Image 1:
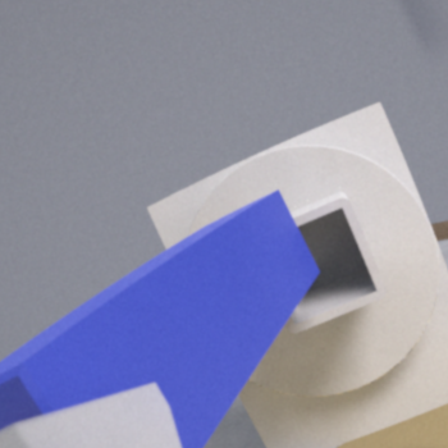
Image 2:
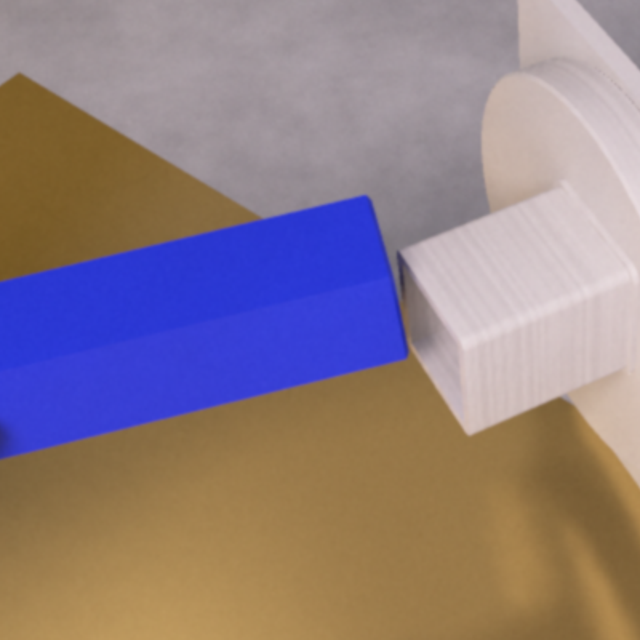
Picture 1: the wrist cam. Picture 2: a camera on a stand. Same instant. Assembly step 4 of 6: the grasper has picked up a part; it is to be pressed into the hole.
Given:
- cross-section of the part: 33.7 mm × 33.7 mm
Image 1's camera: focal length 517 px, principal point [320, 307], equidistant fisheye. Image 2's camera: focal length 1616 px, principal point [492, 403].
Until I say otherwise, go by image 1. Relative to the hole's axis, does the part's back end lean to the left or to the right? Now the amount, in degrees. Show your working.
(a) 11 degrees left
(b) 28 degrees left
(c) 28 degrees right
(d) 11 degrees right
Tip at [261, 247]
50 mm back along its center line: [206, 297]
If it were straight, that would be at [238, 273]
The difference has a component of 33.7 px to the left
At about 3.41 px/mm, that's 33.7 / 3.41 = 9.9 mm
Its back end leans asin(9.9 / 50) = 11° that way, so its tip points to the right
So: a
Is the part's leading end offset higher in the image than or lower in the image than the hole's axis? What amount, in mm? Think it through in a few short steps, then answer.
Tip at [261, 247], hole at [317, 267]
Gap along the axis ≈ 4.6 mm
Pushed straight in, it lands at [263, 245]
Its miss has a component of 21.5 px toward the top of the picture
Scale that way ≈ 2.57 px/mm
Offset = 21.5 / 2.57 = 8.4 mm
So: 8.4 mm higher
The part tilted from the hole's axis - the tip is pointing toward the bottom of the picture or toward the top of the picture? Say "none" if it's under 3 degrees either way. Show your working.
Tip at [261, 247]
50 mm back along its center line: [206, 297]
If it were straight, that would be at [238, 273]
The difference has a component of 24.5 px toward the bottom of the picture
At about 3.42 px/mm, that's 24.5 / 3.42 = 7.2 mm
Its back end leans asin(7.2 / 50) = 8° that way, so its tip points toward the top of the picture
So: up
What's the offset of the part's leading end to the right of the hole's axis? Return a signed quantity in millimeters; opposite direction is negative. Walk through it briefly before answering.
Tip at [261, 247], hole at [317, 267]
Gap along the axis ≈ 4.6 mm
Pushed straight in, it lands at [263, 245]
Its miss has a component of 54.4 px to the left
Scale that way ≈ 2.6 px/mm
Offset = 54.4 / 2.6 = 20.9 mm
So: -20.9
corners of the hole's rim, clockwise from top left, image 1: [257, 243], [342, 207], [377, 290], [294, 324]
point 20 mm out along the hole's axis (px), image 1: [316, 277]
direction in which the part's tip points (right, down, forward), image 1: [0.22, -0.39, 0.89]
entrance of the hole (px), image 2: [433, 344]
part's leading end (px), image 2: [390, 276]
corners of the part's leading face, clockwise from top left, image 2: [371, 199], [393, 275], [409, 352], [387, 276]
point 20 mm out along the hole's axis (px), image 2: [370, 370]
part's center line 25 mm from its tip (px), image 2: [304, 297]
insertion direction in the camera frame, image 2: [0.89, -0.38, 0.26]
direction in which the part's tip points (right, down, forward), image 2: [0.97, -0.24, 0.08]
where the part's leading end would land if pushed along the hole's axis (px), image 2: [405, 270]
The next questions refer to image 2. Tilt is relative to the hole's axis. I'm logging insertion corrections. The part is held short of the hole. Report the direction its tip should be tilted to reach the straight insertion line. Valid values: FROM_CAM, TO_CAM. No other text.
FROM_CAM
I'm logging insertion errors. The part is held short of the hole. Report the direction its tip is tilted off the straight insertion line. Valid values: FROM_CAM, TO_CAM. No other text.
TO_CAM
